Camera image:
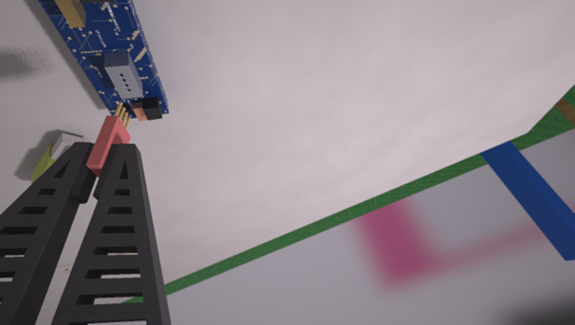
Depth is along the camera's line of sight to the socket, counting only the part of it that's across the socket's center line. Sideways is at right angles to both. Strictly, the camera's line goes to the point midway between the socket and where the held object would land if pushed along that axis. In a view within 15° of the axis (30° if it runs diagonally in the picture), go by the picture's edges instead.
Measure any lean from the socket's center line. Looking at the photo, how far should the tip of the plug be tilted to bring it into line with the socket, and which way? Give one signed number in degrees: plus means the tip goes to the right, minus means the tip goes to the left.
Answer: -15°
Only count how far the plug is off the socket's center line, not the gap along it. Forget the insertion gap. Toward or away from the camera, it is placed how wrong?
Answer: Too much toward the camera
